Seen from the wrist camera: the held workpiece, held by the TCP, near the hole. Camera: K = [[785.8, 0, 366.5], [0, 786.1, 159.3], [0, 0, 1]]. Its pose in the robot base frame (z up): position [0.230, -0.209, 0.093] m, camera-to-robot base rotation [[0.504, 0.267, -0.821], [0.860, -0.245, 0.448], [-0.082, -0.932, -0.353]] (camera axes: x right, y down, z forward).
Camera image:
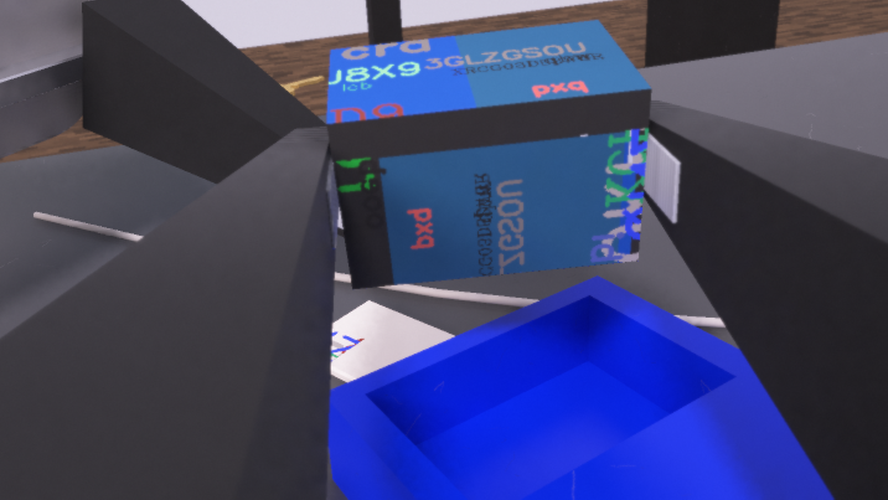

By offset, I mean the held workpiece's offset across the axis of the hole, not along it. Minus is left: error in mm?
-11.8 mm
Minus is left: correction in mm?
11.8 mm
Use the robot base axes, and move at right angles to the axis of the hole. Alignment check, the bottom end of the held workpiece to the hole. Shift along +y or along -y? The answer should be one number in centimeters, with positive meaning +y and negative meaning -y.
-0.22
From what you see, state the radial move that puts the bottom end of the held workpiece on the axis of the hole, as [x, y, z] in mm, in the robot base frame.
[21.2, -2.2, 0.0]
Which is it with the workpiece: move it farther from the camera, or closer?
Move it closer to the camera, 17.7 mm.
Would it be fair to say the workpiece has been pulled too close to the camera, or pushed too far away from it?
pushed
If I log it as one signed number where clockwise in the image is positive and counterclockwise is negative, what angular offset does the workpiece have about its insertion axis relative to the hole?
30°
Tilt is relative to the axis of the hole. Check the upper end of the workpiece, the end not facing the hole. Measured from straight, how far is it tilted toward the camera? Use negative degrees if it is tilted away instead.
10°
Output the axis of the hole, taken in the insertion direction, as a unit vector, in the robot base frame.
[0.00, 0.00, -1.00]
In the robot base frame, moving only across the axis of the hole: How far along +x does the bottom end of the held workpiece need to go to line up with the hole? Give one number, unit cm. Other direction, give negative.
2.12
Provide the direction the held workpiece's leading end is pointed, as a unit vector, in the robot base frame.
[-0.13, 0.11, -0.99]
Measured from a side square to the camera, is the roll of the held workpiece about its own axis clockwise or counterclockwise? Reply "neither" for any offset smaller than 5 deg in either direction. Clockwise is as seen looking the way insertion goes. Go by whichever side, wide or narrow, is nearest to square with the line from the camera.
counterclockwise
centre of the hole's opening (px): (548, 385)
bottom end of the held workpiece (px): (481, 227)
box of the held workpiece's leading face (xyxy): [351, 173, 638, 290]
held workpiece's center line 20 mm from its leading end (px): (477, 138)
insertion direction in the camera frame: [0.08, 0.93, 0.35]
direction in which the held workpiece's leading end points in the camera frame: [0.11, 0.86, 0.50]
